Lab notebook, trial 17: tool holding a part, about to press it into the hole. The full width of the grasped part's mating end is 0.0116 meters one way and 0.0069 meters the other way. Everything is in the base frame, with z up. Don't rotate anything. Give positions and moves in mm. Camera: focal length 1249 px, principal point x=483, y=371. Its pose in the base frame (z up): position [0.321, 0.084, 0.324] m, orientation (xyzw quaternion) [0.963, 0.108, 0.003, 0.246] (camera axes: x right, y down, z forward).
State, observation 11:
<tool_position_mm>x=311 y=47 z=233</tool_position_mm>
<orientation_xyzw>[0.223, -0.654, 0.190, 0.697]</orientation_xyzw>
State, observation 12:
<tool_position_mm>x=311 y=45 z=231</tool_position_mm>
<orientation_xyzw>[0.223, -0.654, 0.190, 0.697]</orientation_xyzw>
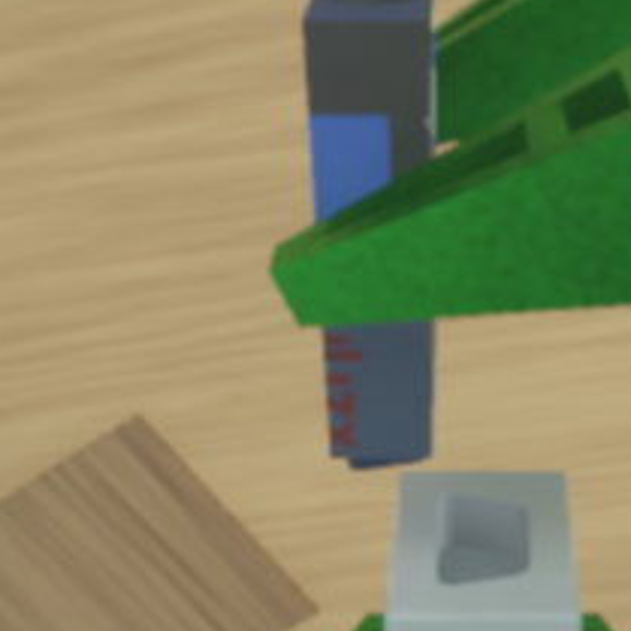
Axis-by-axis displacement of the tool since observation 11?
x=0 y=-2 z=-2
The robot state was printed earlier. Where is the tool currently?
x=311 y=45 z=231
